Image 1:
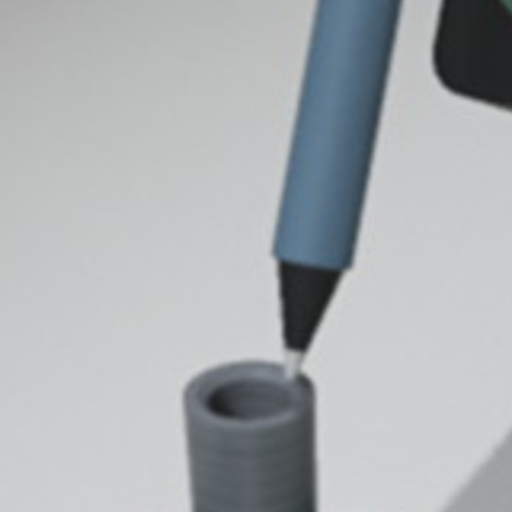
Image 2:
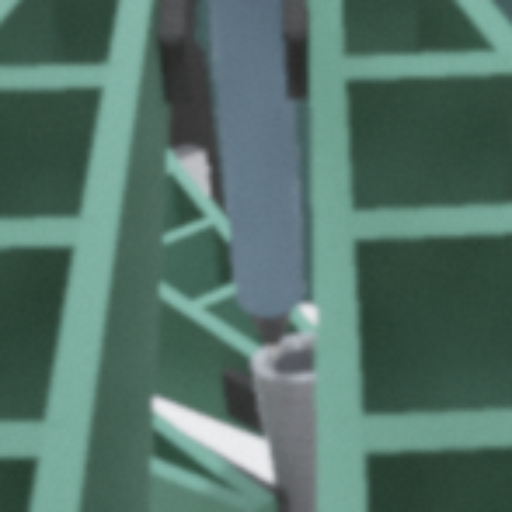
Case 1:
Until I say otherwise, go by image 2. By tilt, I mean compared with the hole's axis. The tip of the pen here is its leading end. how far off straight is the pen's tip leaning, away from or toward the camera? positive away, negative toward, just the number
+25°
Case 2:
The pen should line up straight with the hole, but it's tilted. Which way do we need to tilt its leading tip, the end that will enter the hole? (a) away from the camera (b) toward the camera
b
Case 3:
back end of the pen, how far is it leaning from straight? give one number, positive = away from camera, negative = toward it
-25°
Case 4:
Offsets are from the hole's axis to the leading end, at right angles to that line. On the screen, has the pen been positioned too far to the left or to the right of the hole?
It has been positioned too far to the left.
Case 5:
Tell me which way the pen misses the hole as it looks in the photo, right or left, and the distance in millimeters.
Left, 3.6 millimeters
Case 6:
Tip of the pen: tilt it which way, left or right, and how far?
3° to the right
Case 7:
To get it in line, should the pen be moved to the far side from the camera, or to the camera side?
To the far side from the camera, 1.8 mm.
